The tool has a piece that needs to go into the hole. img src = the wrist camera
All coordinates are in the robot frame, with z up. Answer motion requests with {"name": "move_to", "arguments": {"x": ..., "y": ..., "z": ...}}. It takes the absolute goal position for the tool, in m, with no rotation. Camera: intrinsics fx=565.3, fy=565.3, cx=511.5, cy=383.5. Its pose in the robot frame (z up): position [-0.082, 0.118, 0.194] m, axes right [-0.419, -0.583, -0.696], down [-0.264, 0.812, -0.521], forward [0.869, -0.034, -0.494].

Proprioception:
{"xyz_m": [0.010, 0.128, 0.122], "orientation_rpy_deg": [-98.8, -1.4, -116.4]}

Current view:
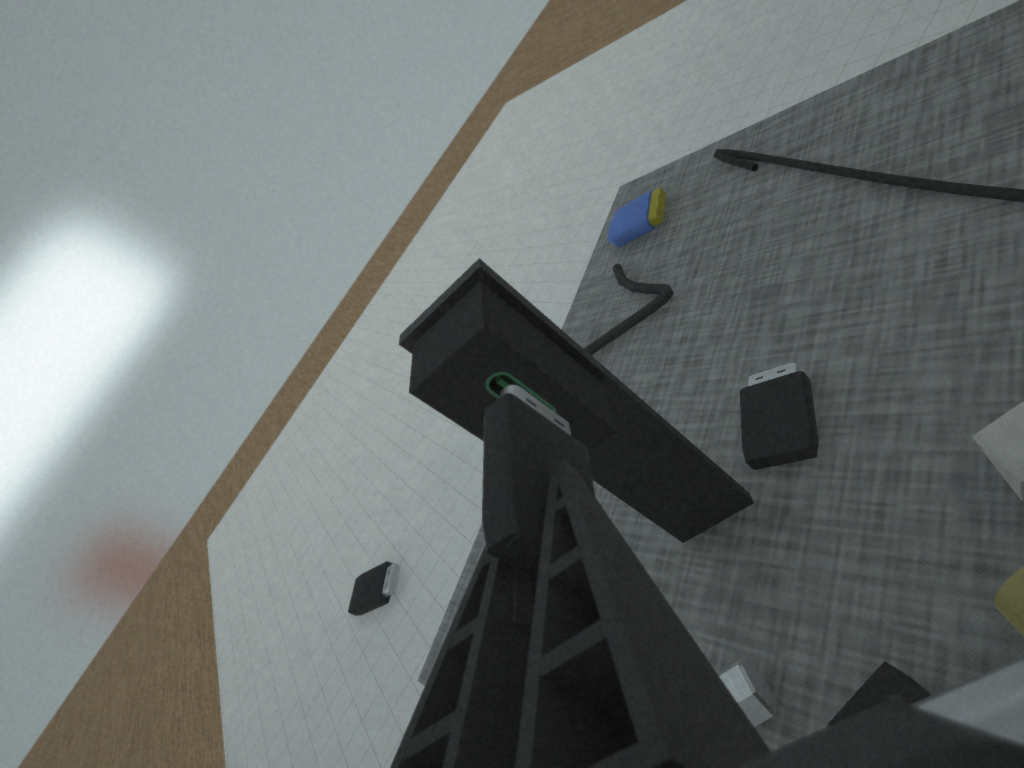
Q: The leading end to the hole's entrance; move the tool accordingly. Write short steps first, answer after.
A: Now at [0.010, 0.128, 0.122]
Move by [0.013, 0.000, -0.003]
x: 0.010 + 0.013 = 0.023
y: 0.128 + 0.000 = 0.128
z: 0.122 - 0.003 = 0.119
Answer: {"name": "move_to", "arguments": {"x": 0.023, "y": 0.128, "z": 0.119}}
